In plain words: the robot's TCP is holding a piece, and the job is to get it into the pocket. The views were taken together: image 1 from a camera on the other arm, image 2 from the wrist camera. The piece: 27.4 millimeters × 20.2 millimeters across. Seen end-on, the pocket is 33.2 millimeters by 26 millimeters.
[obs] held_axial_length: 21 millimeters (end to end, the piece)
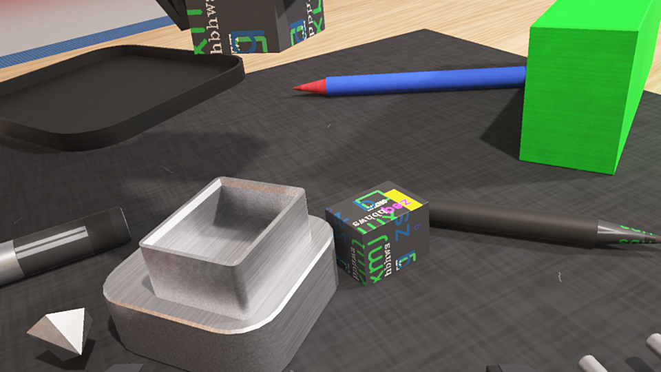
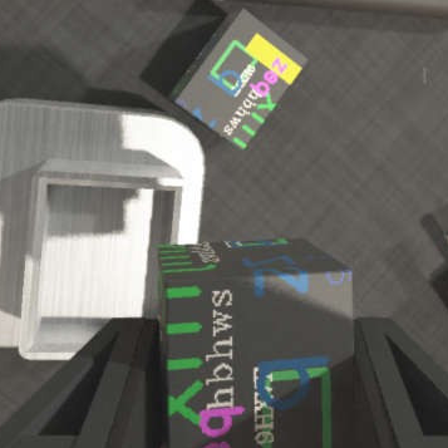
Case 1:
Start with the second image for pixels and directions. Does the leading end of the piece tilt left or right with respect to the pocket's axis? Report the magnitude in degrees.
0°
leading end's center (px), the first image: (264, 41)
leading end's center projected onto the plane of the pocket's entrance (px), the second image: (192, 245)
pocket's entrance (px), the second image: (105, 268)
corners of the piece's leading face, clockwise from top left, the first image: (194, 54), (251, 32), (325, 29), (280, 53)
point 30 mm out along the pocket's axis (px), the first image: (203, 114)
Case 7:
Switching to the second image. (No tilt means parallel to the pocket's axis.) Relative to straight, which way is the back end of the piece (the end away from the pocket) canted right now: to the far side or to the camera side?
Camera side
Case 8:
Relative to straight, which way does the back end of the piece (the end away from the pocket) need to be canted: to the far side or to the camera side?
Far side
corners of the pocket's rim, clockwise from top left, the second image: (46, 184), (176, 192), (161, 346), (33, 345)
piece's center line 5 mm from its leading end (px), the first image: (261, 19)
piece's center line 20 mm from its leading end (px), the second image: (262, 403)
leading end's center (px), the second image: (232, 340)
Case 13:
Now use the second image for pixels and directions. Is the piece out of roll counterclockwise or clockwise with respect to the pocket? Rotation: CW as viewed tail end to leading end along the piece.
counterclockwise
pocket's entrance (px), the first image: (226, 215)
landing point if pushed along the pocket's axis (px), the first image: (290, 214)
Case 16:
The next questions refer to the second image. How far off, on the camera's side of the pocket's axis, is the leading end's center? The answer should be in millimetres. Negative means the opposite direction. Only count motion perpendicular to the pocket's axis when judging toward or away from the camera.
0.9
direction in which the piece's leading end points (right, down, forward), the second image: [-0.19, 0.01, 0.98]
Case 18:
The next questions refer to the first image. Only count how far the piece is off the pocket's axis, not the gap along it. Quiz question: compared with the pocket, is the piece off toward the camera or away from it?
Toward it
